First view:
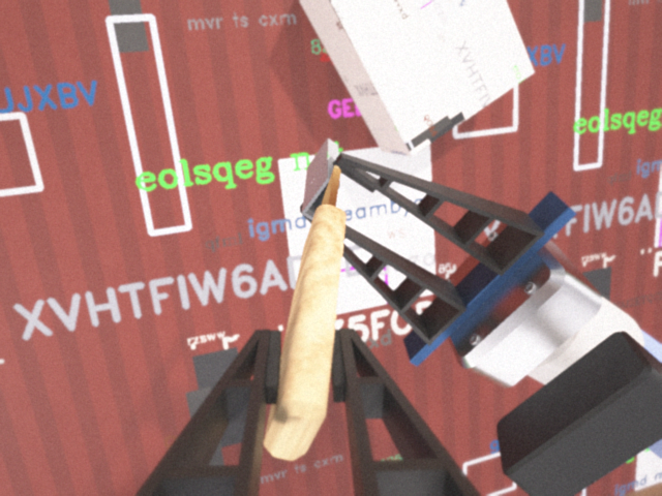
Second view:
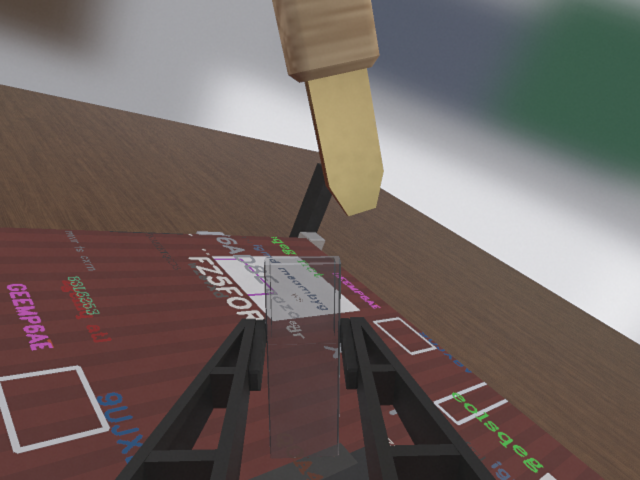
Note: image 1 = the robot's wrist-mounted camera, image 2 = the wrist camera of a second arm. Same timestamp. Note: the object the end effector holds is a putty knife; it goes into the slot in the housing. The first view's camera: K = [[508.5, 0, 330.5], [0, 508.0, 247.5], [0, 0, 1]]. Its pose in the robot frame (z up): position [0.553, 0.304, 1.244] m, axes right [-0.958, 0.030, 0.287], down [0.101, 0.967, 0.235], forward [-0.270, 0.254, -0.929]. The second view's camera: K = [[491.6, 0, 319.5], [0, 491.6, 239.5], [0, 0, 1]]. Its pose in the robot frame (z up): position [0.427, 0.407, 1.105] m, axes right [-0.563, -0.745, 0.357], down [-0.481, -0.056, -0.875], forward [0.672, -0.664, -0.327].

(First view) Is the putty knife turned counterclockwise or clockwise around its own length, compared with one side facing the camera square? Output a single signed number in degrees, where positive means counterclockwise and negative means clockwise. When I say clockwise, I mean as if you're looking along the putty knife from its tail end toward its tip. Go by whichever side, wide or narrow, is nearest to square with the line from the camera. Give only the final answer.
-9

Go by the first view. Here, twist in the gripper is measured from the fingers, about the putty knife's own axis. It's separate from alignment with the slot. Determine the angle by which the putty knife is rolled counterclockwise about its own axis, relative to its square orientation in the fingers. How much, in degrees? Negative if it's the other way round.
-15

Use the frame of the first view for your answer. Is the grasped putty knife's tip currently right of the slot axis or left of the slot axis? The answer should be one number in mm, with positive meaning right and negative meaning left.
4

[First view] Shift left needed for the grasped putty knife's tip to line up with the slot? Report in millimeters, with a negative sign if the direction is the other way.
4

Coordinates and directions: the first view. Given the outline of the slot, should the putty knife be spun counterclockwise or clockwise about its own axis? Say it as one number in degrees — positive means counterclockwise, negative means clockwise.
-18

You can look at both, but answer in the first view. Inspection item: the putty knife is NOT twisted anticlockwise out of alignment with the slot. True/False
False

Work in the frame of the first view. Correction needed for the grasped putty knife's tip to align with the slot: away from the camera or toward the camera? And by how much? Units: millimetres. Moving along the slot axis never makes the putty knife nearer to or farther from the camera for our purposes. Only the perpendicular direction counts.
Away, 14 mm

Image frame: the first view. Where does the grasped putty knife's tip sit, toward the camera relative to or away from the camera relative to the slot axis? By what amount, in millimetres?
Toward, 14 mm

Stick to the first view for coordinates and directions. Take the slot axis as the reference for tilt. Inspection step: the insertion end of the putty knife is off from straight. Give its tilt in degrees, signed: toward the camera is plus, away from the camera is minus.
11°

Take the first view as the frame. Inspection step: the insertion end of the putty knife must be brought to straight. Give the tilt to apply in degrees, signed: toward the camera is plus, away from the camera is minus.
-11°
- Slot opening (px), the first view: (320, 200)
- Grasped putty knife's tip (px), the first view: (333, 174)
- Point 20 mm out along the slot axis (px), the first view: (320, 223)
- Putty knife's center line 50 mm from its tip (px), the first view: (318, 271)
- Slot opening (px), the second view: (302, 260)
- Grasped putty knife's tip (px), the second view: (361, 211)
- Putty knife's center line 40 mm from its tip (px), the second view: (327, 29)
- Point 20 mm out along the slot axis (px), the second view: (301, 173)
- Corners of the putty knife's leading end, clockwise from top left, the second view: (346, 215), (373, 206), (375, 207), (348, 216)
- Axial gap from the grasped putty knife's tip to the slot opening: 10 mm
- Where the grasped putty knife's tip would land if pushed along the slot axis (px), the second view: (360, 253)
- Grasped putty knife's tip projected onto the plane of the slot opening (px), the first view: (333, 164)

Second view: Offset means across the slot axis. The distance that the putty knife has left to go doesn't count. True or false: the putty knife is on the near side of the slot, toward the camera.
False

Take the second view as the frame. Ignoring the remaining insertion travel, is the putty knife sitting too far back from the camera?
Yes.
